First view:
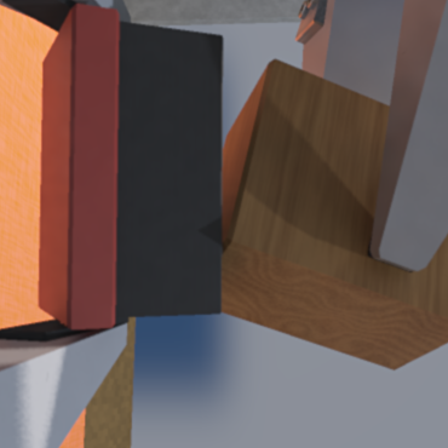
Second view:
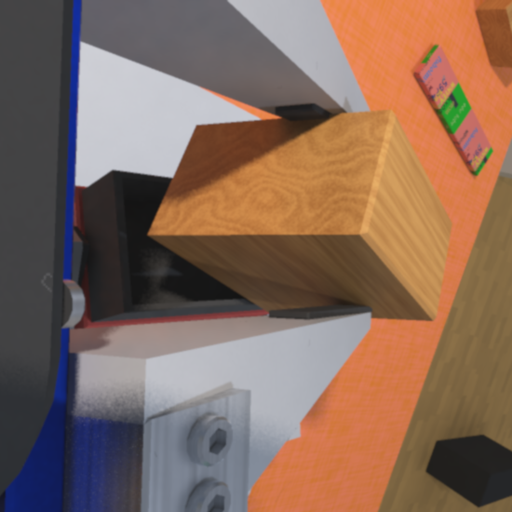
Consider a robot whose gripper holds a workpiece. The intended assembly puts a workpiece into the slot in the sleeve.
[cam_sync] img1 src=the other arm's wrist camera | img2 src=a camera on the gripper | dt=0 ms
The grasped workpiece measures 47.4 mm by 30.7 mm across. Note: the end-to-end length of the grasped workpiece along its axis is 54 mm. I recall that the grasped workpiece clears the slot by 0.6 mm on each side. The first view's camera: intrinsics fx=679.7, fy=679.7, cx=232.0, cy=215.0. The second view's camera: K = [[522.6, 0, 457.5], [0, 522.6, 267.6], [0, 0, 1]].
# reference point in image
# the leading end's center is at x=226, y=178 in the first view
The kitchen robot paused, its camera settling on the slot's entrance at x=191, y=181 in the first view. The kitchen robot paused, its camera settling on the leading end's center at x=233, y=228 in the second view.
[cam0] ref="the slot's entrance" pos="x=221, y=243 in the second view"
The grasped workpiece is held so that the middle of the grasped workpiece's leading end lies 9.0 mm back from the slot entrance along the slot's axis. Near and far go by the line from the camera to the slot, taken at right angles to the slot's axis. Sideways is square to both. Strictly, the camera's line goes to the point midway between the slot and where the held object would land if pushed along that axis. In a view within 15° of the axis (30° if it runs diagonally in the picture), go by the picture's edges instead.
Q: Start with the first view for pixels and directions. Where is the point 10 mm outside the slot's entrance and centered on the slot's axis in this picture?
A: x=234, y=183
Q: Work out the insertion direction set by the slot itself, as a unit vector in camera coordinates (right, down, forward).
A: [-0.92, -0.02, -0.39]
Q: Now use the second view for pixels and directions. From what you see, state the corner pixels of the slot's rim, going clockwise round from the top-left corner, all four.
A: x=121, y=177, x=288, y=198, x=299, y=295, x=132, y=304
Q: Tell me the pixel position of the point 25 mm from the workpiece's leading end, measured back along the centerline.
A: x=314, y=227
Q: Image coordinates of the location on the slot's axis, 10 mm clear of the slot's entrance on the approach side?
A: x=241, y=236
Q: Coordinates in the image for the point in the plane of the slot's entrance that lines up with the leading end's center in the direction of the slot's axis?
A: x=216, y=235
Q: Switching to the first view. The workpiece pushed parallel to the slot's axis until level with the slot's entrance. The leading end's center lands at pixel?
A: x=187, y=176
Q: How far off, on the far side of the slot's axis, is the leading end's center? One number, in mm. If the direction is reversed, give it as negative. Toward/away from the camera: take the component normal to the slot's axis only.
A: 2.4
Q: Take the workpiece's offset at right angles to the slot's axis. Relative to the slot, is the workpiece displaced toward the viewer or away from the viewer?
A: Away from the viewer
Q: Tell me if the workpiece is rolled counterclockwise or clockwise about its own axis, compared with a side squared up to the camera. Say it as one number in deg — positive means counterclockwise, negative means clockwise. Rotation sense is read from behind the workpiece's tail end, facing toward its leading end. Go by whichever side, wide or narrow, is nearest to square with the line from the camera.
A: -36
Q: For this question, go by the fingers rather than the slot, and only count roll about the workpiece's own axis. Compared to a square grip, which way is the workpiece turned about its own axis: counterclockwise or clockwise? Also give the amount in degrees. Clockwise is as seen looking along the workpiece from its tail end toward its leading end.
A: 24° clockwise
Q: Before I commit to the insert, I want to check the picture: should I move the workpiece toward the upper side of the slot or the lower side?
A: Move it toward the lower side in the picture.
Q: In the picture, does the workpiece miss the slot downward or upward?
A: It misses upward in the picture.
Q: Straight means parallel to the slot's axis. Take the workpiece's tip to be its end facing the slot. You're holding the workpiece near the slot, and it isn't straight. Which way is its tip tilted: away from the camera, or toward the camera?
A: away
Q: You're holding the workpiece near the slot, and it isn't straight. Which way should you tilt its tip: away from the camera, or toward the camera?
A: toward
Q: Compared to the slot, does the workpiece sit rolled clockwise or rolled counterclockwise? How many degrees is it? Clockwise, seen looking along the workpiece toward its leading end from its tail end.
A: 24° clockwise
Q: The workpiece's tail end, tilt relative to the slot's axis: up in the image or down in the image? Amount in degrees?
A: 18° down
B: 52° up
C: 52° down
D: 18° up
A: A
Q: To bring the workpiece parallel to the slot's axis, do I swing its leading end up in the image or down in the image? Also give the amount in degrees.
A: 18° down
